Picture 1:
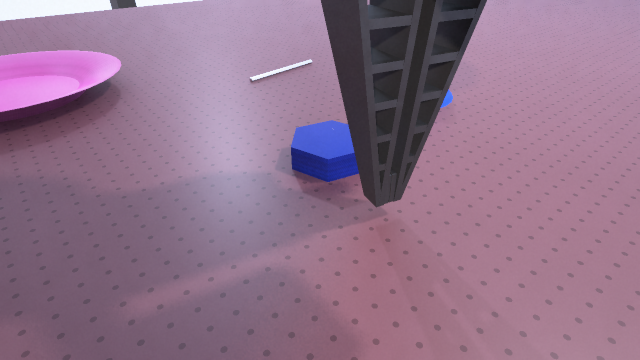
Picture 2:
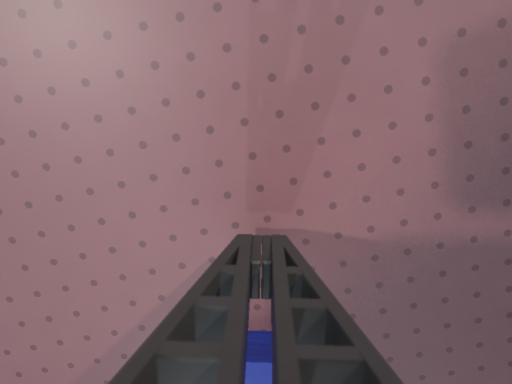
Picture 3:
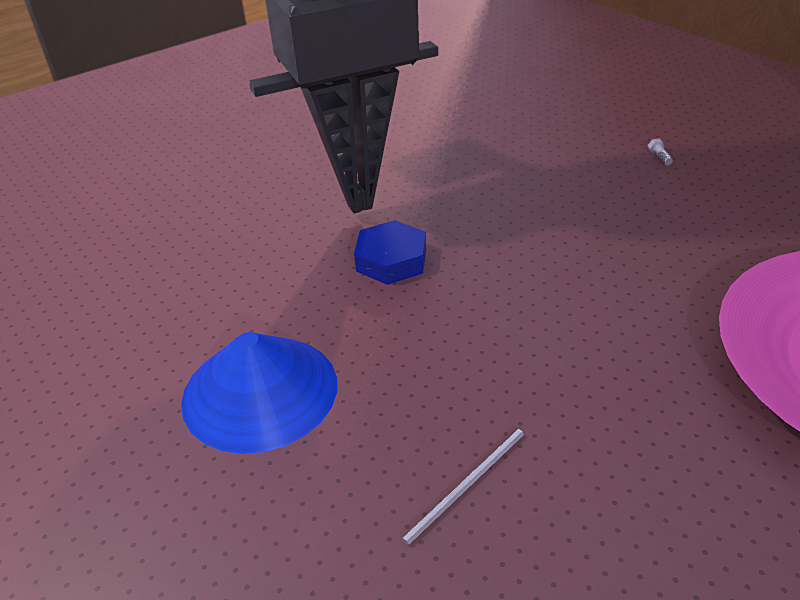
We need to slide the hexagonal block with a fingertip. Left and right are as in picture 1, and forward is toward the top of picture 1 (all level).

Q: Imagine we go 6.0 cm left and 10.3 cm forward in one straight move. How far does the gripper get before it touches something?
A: About 2.7 cm
